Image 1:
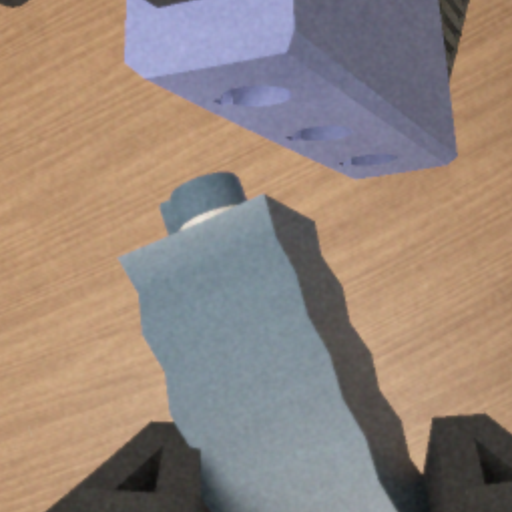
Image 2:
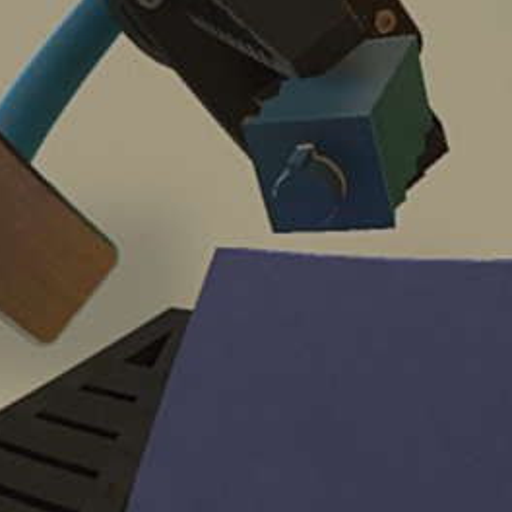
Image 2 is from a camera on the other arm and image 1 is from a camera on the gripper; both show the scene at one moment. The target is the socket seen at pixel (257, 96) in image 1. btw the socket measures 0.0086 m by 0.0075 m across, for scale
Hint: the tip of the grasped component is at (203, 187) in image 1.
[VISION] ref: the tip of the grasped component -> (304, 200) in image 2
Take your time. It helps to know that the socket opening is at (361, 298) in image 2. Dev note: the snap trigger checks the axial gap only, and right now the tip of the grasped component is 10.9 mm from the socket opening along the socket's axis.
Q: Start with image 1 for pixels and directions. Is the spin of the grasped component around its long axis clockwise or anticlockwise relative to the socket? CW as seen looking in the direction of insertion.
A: clockwise
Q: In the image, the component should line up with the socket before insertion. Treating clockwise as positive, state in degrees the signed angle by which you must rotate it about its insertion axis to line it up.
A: -7°
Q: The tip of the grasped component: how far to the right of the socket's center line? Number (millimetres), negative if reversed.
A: -5.6
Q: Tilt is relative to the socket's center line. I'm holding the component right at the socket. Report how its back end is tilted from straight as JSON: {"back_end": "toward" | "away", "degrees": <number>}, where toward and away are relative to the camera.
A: {"back_end": "toward", "degrees": 9}
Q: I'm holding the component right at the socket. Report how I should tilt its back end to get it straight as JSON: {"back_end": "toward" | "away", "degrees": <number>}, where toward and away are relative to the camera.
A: {"back_end": "away", "degrees": 9}
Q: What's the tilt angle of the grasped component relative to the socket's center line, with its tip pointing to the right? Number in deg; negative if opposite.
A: -18
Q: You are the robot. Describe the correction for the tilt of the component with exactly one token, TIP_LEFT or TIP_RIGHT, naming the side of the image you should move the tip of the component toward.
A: TIP_RIGHT
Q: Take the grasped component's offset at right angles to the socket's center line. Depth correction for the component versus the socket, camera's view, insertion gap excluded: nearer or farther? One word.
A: farther
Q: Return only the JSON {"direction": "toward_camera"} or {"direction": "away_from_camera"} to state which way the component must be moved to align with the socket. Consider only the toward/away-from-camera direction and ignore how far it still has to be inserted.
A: {"direction": "away_from_camera"}
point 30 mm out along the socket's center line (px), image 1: (269, 383)
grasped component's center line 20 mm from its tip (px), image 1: (278, 384)
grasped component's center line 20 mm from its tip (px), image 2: (348, 128)
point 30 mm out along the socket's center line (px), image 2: (401, 102)
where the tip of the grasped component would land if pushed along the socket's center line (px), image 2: (281, 279)
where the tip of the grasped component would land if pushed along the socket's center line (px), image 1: (202, 79)
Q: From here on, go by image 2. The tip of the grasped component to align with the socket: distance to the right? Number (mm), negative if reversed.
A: +8.0
